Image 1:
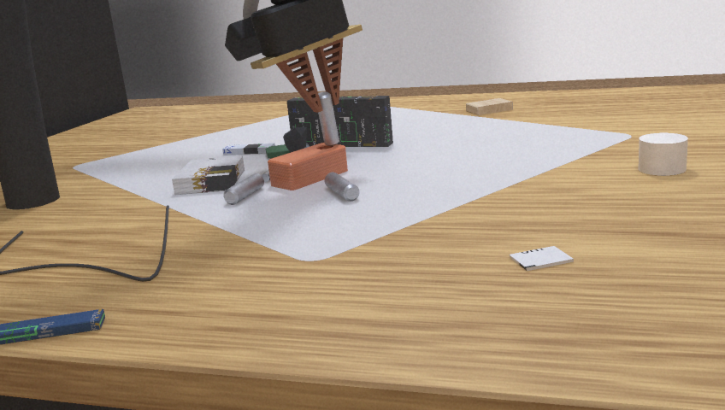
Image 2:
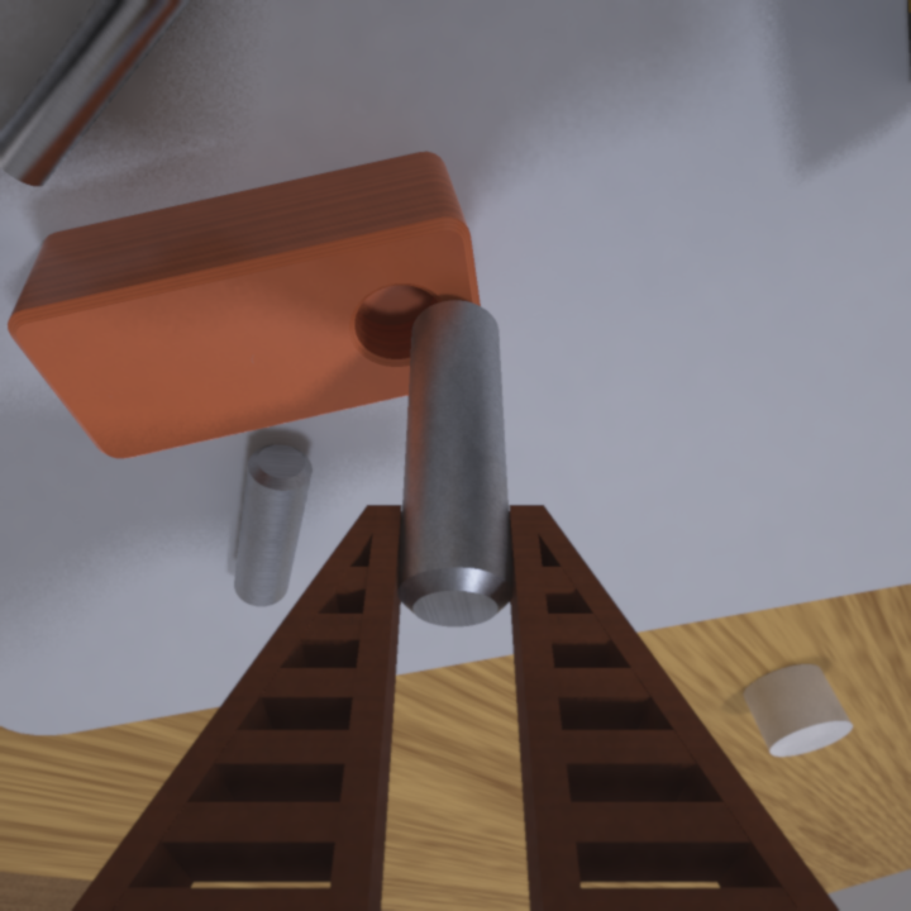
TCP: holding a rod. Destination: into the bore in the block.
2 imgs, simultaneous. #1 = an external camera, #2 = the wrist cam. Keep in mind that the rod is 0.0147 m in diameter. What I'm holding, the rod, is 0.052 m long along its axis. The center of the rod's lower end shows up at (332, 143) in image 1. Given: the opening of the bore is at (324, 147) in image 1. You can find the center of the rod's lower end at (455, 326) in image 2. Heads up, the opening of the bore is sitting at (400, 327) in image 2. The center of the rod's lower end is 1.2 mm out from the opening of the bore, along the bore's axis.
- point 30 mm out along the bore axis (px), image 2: (424, 453)
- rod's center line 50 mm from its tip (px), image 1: (322, 95)
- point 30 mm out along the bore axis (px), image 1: (321, 116)

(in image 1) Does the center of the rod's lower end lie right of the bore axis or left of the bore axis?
right

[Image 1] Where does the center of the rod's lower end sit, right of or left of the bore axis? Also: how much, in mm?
right, 8 mm

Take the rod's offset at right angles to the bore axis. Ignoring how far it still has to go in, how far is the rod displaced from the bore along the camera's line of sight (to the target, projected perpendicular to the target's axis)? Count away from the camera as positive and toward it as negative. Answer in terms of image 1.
+5 mm

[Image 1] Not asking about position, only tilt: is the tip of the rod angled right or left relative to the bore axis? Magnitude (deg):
right, 4°

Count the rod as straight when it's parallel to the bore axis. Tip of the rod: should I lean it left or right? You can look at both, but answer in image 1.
Left.
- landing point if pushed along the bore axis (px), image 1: (332, 145)

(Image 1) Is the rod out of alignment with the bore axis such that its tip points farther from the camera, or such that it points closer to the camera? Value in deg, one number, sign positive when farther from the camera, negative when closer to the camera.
11
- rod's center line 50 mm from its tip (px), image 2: (455, 596)
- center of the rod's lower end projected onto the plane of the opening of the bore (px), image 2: (454, 322)

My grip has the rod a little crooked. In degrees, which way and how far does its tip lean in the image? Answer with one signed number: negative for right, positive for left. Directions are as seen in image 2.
-11°

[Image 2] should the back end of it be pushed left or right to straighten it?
right

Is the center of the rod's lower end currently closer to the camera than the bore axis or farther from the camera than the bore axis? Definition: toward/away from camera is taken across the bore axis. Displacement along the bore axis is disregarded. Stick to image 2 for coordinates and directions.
farther

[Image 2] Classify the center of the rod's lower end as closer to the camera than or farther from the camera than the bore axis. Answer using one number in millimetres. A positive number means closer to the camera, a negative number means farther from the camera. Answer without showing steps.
-2
